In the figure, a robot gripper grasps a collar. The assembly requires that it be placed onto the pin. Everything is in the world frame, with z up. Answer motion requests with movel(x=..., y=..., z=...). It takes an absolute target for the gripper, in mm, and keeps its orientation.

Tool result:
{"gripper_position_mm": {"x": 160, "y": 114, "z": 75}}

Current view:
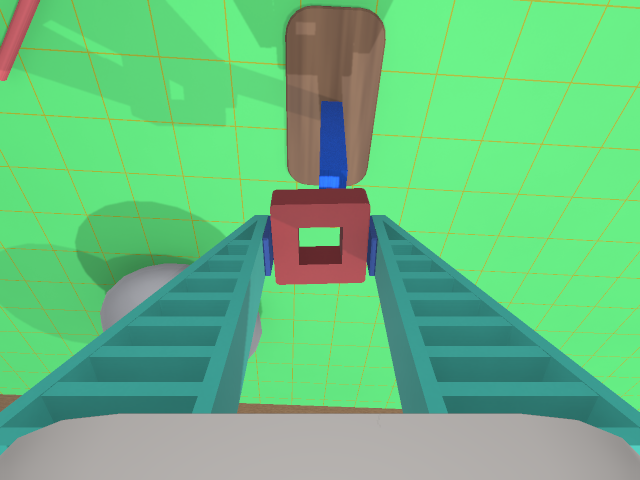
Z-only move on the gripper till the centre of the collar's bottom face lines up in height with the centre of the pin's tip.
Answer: movel(x=160, y=114, z=63)

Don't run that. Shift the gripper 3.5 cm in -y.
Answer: movel(x=160, y=79, z=75)
